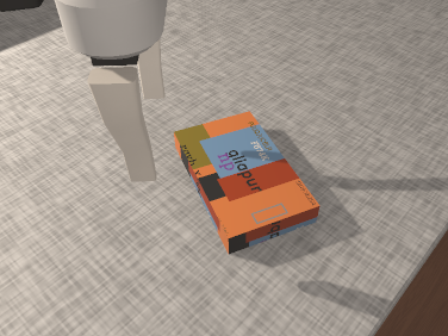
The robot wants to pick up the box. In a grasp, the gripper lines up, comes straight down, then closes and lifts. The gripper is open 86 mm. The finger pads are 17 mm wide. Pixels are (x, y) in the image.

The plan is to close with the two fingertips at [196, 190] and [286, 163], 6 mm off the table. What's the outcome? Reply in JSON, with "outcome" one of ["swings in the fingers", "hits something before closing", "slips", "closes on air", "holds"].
{"outcome": "holds"}
